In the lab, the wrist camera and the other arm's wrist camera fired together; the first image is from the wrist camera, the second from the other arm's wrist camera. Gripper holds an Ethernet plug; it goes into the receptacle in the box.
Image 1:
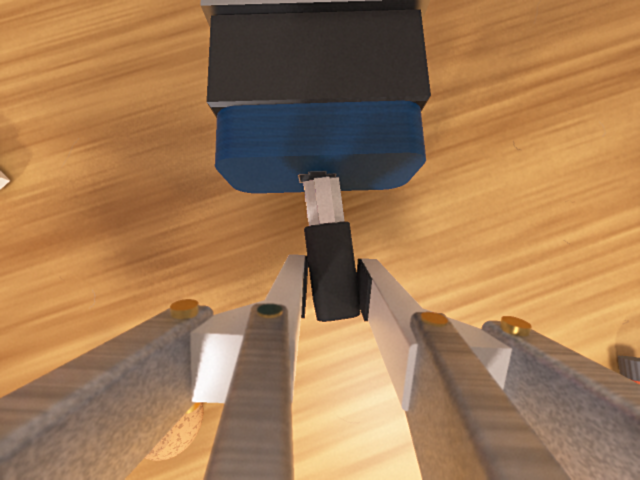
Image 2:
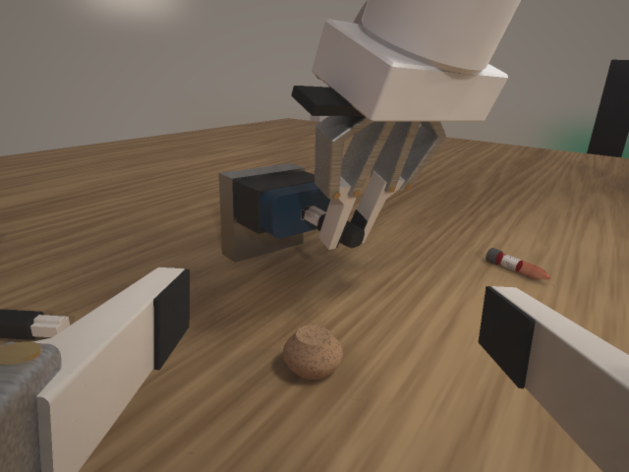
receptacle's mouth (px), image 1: [317, 178]
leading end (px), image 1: [320, 180]
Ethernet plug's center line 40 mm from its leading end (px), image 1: [335, 298]
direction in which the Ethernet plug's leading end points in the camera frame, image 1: [-0.13, -0.99, 0.04]
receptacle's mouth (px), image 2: [307, 213]
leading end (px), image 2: [310, 213]
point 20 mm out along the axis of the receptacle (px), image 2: [326, 221]
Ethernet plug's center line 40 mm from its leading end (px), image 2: [351, 235]
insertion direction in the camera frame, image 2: [-0.64, -0.30, 0.70]
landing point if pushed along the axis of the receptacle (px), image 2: [309, 212]
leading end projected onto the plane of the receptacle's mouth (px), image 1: [320, 177]
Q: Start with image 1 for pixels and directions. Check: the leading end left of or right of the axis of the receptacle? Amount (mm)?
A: right, 1 mm
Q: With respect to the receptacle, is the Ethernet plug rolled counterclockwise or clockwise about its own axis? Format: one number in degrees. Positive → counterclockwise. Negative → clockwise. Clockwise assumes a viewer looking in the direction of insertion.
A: -2.5
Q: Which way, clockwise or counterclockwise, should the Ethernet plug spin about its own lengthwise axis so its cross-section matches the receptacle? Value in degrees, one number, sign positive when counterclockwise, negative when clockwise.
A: 2.5
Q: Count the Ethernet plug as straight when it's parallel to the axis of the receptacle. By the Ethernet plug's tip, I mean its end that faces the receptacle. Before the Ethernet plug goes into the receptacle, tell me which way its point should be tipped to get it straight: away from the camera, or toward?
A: Away
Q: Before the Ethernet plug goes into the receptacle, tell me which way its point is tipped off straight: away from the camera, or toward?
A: Toward
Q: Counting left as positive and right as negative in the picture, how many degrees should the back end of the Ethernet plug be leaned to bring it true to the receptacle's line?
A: 5.5°
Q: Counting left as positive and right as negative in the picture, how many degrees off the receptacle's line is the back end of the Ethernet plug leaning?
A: -5.5°
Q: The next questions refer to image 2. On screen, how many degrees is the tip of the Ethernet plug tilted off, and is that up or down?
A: 4.8°, up
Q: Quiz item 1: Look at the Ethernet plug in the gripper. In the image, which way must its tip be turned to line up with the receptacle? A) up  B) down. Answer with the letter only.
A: B
